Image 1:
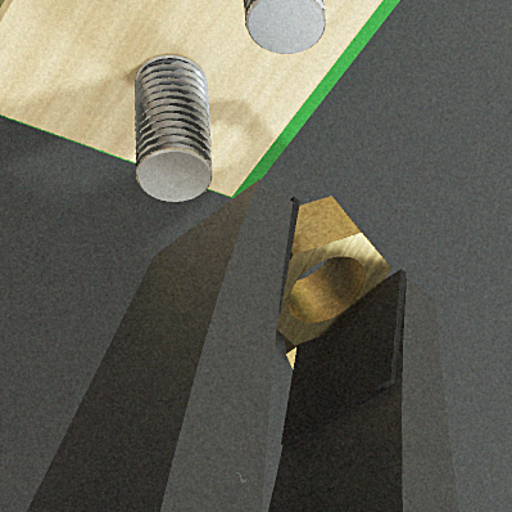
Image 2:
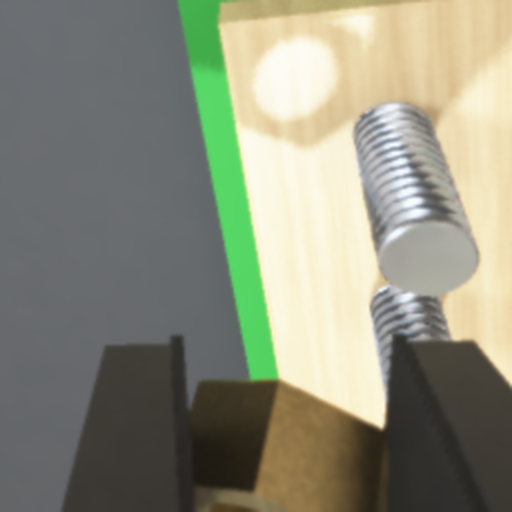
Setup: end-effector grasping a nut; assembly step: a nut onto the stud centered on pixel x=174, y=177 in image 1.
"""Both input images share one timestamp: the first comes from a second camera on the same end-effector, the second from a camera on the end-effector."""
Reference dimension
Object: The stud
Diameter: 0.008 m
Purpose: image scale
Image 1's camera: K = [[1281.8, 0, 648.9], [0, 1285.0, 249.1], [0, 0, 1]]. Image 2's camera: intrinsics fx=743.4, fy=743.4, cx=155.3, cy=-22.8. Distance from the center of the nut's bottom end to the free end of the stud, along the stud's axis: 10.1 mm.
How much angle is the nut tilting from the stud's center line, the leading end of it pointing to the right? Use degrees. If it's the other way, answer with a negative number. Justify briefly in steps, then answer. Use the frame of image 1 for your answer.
Leading end at [298, 250]
10 mm back along its center line: [342, 309]
If it were straight, that would be at [306, 321]
The difference has a component of 36.5 px to the right
At about 10.15 px/mm, that's 36.5 / 10.15 = 3.6 mm
Its back end leans asin(3.6 / 10) = 21° that way, so its leading end points to the left
So: -21

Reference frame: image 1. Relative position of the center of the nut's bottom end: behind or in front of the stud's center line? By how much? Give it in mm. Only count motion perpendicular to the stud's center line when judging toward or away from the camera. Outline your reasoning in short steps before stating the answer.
Image 1: leading end at [298, 250], stud at [174, 177]
Image 2: leading end at [294, 424], stud at [428, 261]
Let g be the gap along the axis, d the offset away from image 1's camera, and s the offset to the right in image 1
s ≈ 11.9 mm
In image 1 it looks 7.9 mm out along the axis: 0.68 g + 0.74 d - 0.04 s = 7.9
In image 2 it looks 8.9 mm out along the axis: 0.72 g - 0.64 d + 0.26 s = 8.9
Solving: g = 10.0 mm, d = 2.2 mm
So: 2.2 mm behind
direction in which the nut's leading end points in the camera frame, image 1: [-0.60, -0.60, 0.53]
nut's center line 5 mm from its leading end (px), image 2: [279, 504]
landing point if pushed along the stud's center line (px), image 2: [288, 308]
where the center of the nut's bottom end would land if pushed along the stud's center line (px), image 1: [290, 185]
